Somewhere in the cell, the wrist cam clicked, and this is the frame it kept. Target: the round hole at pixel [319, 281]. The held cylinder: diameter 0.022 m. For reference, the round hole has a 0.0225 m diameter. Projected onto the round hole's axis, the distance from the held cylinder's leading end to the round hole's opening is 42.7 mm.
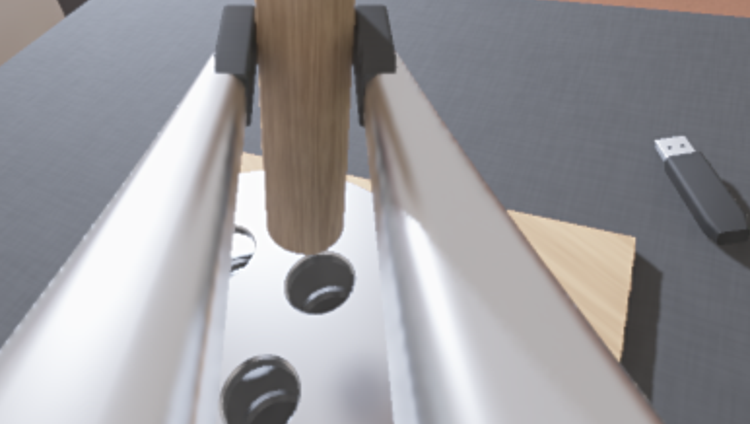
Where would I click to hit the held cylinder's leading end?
(305, 221)
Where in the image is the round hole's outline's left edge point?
(286, 293)
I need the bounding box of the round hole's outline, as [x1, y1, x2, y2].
[286, 252, 353, 312]
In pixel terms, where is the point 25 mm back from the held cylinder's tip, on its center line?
(305, 155)
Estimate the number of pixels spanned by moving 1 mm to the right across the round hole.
3.1
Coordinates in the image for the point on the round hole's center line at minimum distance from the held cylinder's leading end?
(289, 189)
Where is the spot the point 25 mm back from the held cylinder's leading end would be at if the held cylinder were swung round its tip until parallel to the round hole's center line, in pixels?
(283, 156)
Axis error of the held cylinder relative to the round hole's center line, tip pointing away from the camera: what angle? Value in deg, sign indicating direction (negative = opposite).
4
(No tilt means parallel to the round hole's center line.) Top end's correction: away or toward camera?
away
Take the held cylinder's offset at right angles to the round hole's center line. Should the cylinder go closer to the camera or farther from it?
Farther
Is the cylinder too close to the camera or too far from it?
Too close
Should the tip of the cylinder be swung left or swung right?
It should be swung right.
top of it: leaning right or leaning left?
right
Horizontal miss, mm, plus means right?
1 mm
